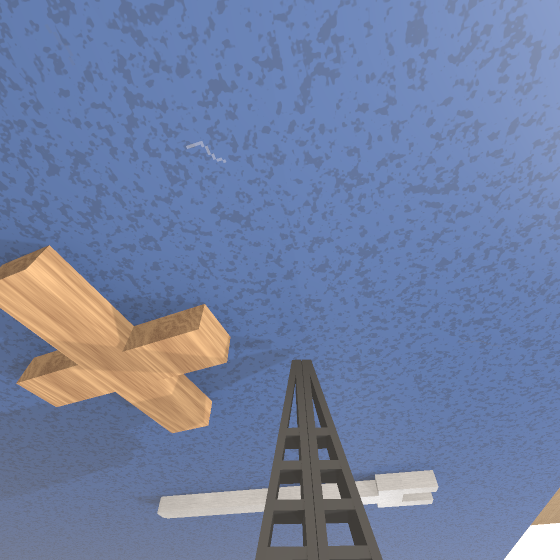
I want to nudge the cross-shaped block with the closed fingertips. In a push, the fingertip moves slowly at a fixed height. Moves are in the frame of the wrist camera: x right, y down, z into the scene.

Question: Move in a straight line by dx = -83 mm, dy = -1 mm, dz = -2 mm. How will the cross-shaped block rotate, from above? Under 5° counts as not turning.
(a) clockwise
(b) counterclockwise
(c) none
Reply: c

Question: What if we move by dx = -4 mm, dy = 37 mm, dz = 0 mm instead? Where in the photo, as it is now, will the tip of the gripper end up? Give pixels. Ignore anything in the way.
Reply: [291, 456]

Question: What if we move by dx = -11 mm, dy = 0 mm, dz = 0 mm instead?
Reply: [273, 364]
